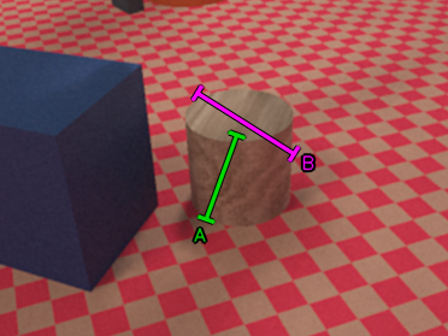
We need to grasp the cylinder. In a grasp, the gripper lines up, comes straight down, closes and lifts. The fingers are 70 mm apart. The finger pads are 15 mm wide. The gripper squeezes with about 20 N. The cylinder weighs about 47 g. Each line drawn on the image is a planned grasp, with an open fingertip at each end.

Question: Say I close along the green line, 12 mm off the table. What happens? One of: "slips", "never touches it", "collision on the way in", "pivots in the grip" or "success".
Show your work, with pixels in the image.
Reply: Open fingertips: (206, 219) and (236, 135)
Way in: clear.
The fingers overlap it by 33 mm from their tips.
Width at the pads: 46 mm
Once gripped, the pads press on it head-on.
Weight: about 47 g
Center of mass: (239, 155), 8 mm horizontally from the middle of where it's gripped
The pads can hold that.
Answer: success
